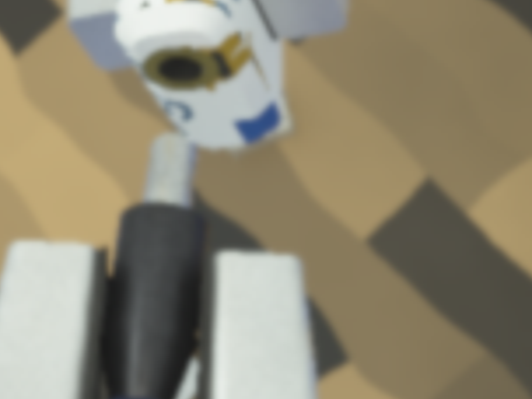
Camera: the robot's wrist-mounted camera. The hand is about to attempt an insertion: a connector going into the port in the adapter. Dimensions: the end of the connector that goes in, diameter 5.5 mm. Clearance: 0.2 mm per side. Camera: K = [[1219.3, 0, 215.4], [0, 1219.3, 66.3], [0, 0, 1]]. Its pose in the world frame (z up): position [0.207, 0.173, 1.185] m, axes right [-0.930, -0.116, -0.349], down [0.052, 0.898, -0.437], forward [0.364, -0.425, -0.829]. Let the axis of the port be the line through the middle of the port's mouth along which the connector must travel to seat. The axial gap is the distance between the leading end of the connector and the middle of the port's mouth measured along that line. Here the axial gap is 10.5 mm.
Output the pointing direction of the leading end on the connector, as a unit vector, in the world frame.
[0.08, -0.98, -0.15]
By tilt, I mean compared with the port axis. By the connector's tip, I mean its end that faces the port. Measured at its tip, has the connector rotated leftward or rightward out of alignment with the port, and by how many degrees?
Rightward, 3°
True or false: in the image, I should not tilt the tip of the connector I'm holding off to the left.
False
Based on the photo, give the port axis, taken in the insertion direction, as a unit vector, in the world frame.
[0.13, -0.98, -0.13]
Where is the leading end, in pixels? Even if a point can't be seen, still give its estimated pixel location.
[175, 141]
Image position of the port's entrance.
[180, 69]
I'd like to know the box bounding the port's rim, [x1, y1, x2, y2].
[157, 55, 204, 82]
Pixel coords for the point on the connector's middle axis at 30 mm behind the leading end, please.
[142, 386]
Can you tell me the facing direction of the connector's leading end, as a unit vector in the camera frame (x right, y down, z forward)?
[0.10, -0.81, 0.57]
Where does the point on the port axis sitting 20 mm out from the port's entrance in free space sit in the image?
[171, 213]
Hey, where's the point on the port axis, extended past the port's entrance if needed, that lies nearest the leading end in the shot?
[175, 142]
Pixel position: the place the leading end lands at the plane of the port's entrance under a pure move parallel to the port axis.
[180, 68]
